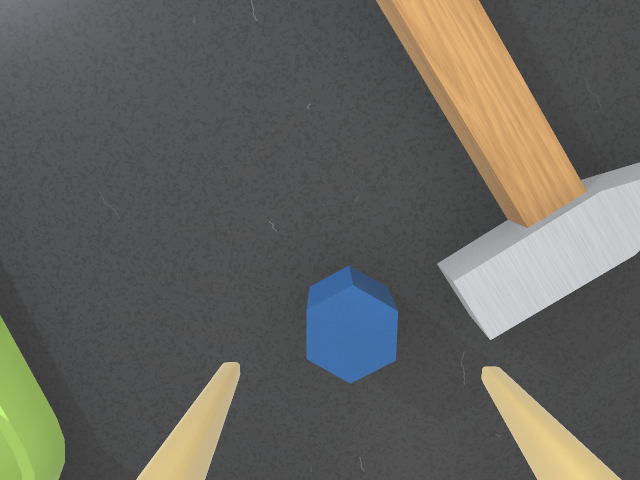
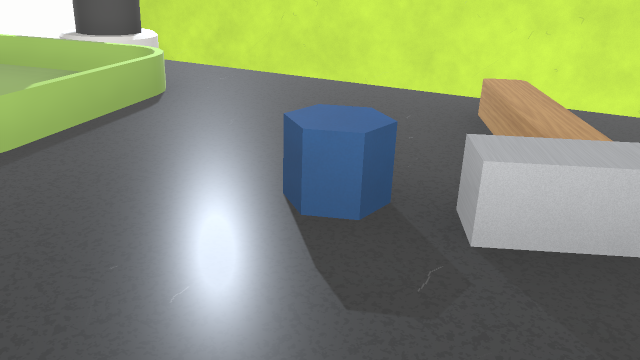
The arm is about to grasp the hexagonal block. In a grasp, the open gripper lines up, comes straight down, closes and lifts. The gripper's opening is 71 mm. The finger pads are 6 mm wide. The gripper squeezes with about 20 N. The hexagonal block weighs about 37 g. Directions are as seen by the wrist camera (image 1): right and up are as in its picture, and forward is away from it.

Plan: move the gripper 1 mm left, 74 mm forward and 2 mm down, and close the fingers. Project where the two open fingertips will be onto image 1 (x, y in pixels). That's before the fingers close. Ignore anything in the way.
(265, 330) and (423, 333)

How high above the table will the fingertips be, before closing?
19 mm

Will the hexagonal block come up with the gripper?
Yes.

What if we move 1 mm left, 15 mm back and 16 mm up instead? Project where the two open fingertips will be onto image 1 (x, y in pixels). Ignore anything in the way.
(226, 322) and (496, 326)

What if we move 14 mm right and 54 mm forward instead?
(296, 334) and (471, 336)
